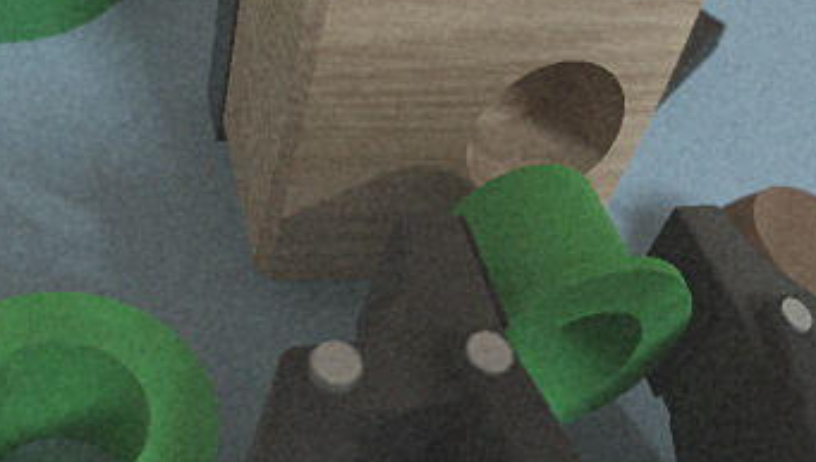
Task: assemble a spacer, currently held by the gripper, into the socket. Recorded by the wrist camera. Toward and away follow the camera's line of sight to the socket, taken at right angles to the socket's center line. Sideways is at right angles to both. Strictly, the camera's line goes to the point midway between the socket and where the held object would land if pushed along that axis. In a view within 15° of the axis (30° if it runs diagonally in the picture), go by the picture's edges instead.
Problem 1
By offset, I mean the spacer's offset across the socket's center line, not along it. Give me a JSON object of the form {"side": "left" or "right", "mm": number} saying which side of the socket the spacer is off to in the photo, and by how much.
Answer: {"side": "left", "mm": 10}
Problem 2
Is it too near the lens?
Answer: No
